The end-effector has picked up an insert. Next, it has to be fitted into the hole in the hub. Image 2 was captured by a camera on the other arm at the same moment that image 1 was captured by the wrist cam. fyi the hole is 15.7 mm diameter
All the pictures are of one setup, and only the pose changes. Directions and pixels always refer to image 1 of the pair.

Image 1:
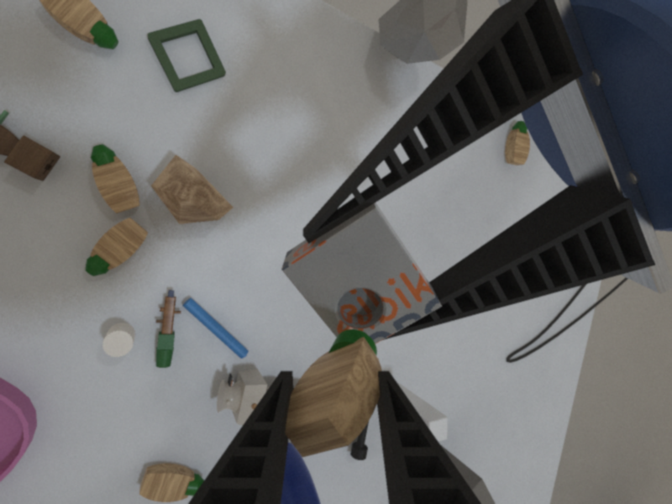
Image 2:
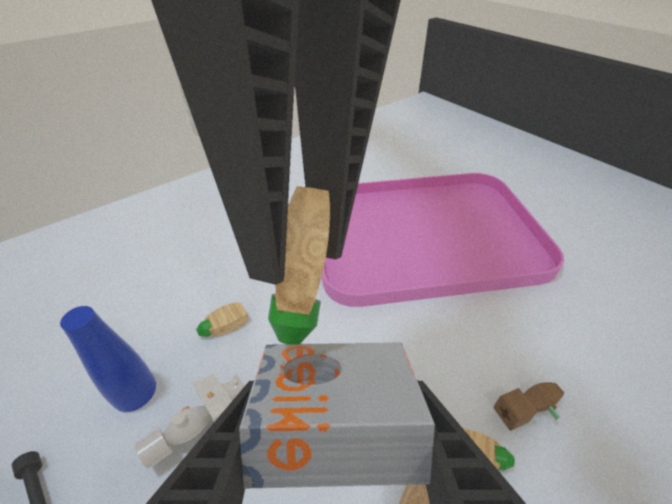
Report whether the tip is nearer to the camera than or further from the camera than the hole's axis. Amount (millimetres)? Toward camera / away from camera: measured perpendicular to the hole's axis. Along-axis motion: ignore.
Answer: further, 7.8 mm
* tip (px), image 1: [360, 338]
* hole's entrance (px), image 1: [360, 310]
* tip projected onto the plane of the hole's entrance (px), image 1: [359, 330]
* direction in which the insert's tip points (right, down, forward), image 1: [0.31, -0.36, 0.88]

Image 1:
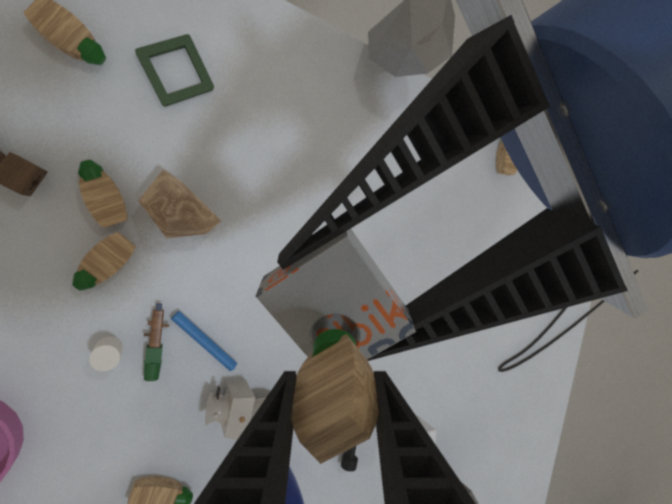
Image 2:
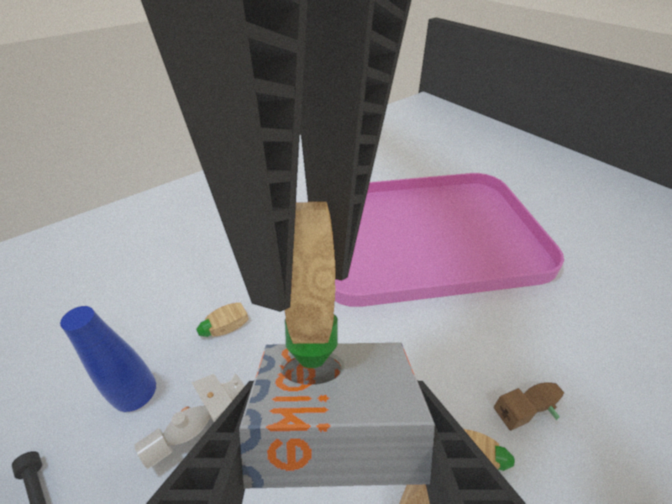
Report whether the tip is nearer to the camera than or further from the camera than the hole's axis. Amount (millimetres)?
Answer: 0.0 mm
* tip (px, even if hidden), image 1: [334, 337]
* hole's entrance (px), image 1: [334, 335]
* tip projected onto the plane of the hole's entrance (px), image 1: [334, 335]
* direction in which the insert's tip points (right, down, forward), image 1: [0.00, -0.36, 0.93]

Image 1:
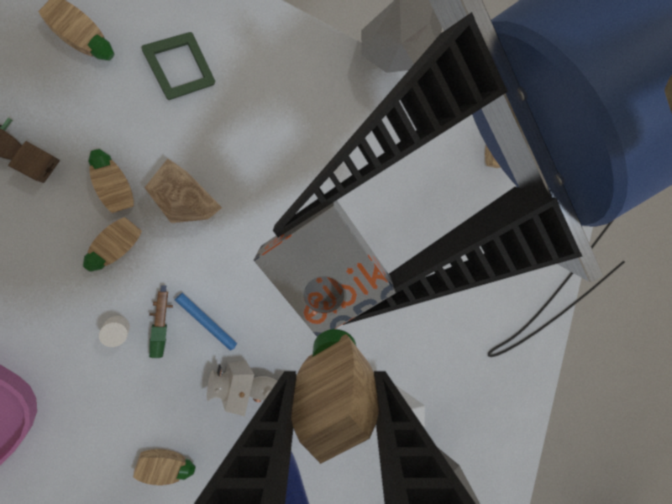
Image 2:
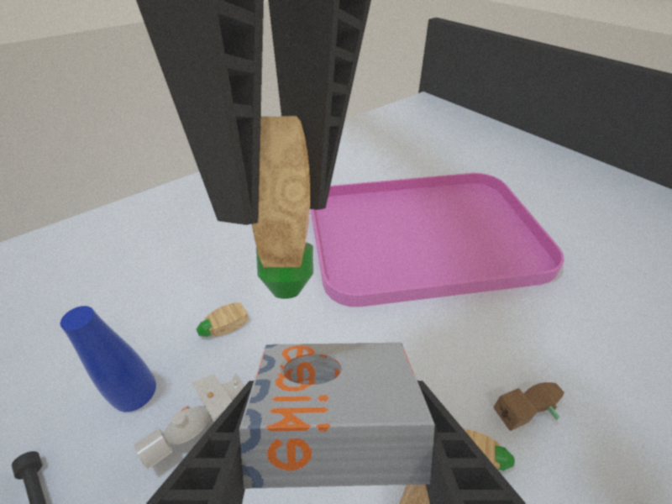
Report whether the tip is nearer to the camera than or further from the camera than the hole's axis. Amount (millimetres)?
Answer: further, 4.4 mm
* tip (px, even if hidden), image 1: [334, 337]
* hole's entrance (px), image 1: [323, 296]
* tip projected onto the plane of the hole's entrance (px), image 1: [334, 306]
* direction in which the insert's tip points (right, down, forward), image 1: [0.00, -0.36, 0.93]

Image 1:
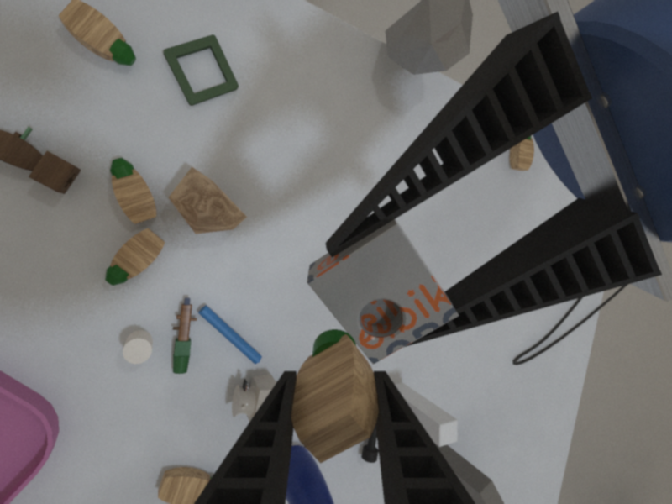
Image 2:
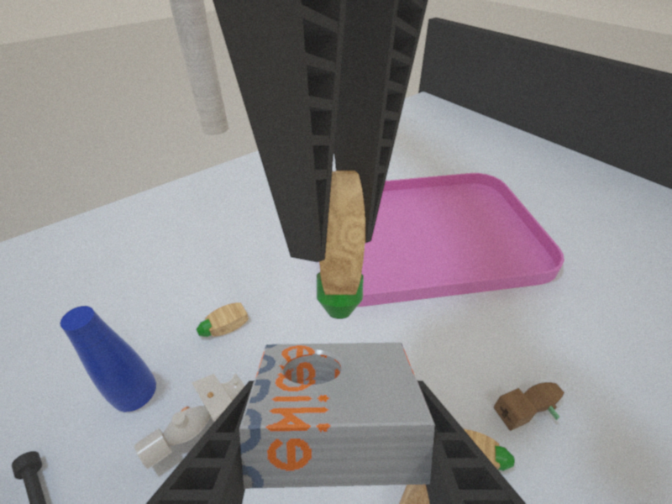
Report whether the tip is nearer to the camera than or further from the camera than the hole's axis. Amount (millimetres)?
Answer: further, 0.2 mm
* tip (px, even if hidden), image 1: [334, 338]
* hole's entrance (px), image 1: [381, 320]
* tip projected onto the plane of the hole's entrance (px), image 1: [334, 325]
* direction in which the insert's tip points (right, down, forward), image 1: [0.00, -0.34, 0.94]
